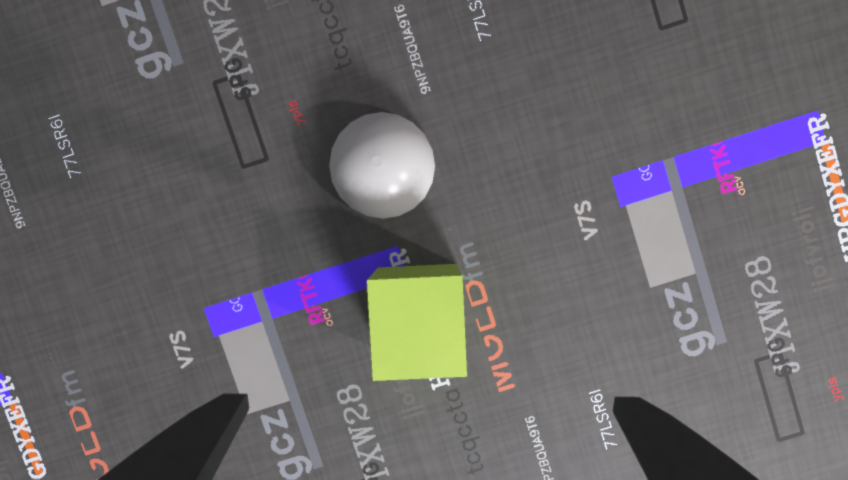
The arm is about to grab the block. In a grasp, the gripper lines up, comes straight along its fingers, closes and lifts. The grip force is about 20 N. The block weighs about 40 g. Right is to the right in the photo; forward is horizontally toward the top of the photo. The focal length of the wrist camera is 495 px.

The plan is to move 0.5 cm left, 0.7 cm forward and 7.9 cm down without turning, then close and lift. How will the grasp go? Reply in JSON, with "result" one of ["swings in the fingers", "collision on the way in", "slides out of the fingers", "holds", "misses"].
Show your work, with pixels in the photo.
Open fingertips: (306, 306) and (529, 307)
Their height above the table: 1.2 cm
Way in: clear.
The fingers overlap it by 2.6 cm from their tips.
Width at the pads: 3.3 cm
Once gripped, the pads press on it head-on.
Weight: about 40 g
Center of mass: (418, 317)
The pads can hold that.
Answer: {"result": "holds"}

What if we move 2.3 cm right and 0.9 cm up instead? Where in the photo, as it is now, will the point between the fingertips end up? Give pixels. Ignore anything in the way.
(532, 418)

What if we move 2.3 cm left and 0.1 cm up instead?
(334, 403)

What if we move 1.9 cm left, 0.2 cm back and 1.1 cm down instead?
(359, 394)

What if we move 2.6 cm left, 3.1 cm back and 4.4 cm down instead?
(352, 440)

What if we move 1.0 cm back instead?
(430, 440)

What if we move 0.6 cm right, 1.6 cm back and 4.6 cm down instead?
(448, 393)

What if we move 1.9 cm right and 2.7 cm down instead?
(492, 367)
